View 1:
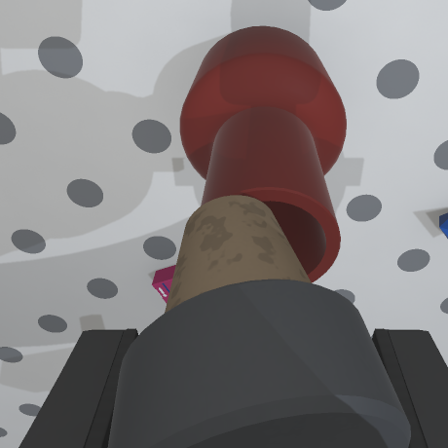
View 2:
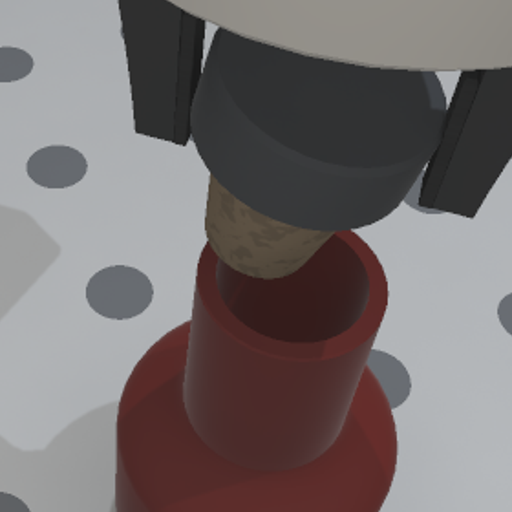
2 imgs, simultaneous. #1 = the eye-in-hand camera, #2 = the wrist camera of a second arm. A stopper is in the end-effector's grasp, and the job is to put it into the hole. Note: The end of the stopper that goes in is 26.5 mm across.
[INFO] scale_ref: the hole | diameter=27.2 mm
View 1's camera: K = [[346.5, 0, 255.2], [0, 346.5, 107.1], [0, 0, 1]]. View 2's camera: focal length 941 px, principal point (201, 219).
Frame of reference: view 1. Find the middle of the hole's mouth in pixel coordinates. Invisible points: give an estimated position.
(267, 246)
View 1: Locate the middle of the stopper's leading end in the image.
(230, 231)
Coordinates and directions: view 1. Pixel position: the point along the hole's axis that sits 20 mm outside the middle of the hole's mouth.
(270, 335)
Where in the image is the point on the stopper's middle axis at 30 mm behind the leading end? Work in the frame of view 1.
(252, 391)
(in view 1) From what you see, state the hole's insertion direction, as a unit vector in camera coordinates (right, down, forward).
[0.00, -0.43, 0.90]
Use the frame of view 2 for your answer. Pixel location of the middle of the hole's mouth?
(292, 278)
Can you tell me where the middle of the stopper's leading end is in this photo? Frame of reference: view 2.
(258, 231)
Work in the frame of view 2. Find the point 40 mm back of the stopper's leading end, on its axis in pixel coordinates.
(332, 75)
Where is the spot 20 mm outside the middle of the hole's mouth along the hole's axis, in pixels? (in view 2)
(311, 202)
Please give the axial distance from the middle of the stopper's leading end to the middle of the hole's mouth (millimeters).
1.8 mm
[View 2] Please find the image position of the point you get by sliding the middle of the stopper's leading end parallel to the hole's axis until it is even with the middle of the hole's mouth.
(257, 238)
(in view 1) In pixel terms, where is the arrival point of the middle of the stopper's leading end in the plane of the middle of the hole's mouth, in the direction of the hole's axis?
(231, 224)
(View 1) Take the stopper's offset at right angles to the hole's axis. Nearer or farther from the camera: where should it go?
farther
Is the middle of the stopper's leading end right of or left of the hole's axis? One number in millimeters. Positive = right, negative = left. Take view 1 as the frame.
-8.3
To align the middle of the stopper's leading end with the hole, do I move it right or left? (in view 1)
Right
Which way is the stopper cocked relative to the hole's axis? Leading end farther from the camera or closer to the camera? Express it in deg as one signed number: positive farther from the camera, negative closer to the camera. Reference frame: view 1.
-1
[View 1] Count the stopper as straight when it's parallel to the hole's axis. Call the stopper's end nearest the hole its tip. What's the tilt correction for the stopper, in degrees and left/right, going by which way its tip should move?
10° right
